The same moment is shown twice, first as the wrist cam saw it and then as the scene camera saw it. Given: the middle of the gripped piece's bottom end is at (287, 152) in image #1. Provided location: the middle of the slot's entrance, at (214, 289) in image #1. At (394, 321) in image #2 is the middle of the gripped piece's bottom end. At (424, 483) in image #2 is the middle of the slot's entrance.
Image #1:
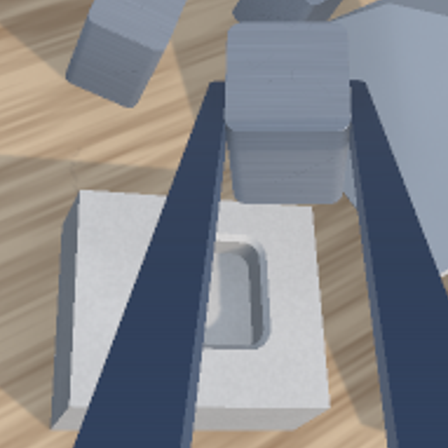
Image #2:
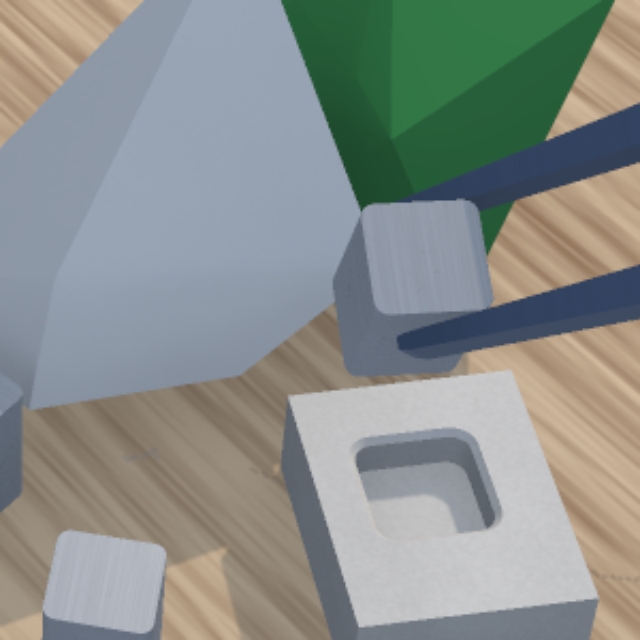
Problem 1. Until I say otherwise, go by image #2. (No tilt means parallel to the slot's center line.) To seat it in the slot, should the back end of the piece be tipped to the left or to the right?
left

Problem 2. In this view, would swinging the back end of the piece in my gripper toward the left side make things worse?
No

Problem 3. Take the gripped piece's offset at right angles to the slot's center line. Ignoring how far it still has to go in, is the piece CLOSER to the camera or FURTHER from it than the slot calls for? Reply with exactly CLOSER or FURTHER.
CLOSER

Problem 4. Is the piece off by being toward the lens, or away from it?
Toward the lens, 3 mm.

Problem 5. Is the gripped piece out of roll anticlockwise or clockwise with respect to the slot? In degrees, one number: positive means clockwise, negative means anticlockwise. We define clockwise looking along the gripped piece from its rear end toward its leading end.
3.9

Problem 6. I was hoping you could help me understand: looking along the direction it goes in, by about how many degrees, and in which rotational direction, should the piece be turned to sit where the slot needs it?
3.9° counterclockwise

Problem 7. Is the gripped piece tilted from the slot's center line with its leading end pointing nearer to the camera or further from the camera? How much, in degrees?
further, 19.2°

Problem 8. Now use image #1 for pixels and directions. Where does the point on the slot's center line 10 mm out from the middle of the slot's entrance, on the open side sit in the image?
(233, 268)

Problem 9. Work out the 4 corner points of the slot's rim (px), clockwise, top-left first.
(163, 235), (260, 241), (266, 344), (163, 341)

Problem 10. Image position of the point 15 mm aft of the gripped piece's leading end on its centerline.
(287, 102)

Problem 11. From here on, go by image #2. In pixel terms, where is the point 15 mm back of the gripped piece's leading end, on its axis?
(415, 278)

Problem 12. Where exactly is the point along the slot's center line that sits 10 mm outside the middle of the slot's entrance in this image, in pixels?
(432, 437)

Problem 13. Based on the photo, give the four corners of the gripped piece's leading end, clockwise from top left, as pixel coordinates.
(330, 271), (442, 265), (459, 371), (345, 377)

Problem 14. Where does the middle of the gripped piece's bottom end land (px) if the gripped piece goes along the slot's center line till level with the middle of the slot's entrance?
(370, 489)

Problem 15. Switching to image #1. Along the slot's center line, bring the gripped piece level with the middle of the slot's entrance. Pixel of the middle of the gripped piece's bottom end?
(213, 242)

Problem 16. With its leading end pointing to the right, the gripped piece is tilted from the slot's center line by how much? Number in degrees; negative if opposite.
20.5

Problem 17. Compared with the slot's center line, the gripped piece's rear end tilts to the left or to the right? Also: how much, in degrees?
left, 20.5°
